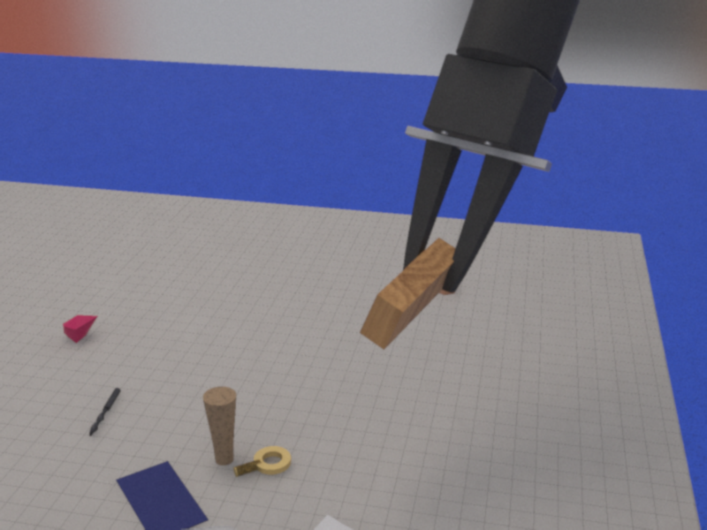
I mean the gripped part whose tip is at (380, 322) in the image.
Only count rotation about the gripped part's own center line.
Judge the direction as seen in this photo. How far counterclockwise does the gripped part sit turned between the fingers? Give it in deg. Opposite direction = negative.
-23
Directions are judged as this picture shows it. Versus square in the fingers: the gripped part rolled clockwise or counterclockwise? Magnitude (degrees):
clockwise, 23 deg
